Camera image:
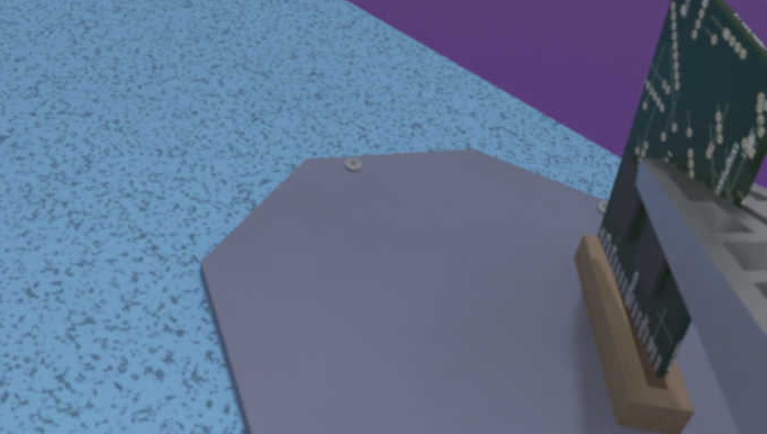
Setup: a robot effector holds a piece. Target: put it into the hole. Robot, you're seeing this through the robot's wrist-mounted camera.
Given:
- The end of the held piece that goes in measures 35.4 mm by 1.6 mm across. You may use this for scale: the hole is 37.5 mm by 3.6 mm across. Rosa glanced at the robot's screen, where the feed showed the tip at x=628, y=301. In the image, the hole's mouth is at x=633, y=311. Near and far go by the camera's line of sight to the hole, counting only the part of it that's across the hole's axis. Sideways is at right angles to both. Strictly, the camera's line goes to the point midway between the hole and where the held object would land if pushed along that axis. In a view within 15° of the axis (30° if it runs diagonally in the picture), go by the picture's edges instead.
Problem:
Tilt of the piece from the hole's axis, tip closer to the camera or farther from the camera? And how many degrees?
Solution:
6° farther
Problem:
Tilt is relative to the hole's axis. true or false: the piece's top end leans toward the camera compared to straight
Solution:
true
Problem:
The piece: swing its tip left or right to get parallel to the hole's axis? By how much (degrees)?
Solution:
5° left
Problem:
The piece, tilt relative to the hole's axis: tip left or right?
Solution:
Right
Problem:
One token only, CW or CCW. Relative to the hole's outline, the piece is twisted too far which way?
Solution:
CCW
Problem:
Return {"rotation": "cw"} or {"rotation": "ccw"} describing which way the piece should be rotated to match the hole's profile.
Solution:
{"rotation": "cw"}
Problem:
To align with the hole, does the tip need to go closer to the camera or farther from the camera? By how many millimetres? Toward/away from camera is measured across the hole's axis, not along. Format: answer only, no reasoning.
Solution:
3 mm farther
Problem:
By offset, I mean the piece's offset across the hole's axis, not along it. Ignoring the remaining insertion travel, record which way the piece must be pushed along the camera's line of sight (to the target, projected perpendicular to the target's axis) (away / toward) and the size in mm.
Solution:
Away, 3 mm
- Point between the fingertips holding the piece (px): x=665, y=171
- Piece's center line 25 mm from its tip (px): x=666, y=197
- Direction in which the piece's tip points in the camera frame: [0.00, 0.78, 0.63]
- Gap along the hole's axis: 4 mm
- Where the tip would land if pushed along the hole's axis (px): x=620, y=317
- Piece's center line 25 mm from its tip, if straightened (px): x=683, y=195
